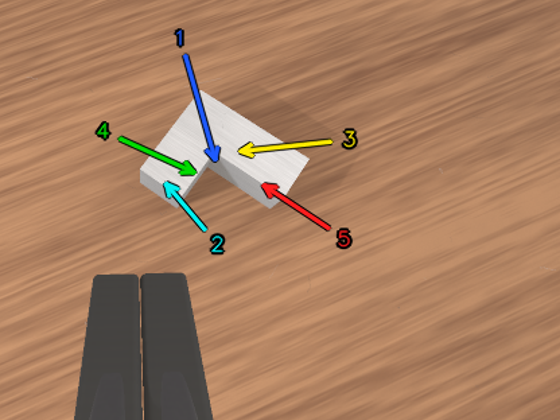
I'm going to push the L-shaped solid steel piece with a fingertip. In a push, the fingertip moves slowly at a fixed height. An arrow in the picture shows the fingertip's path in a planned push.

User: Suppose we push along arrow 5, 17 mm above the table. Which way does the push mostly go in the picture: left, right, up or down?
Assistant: left

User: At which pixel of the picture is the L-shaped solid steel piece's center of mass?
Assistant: (217, 155)

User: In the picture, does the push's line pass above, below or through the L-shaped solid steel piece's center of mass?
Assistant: Through it

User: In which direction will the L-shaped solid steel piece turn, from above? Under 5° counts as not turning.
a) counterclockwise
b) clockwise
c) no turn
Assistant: c
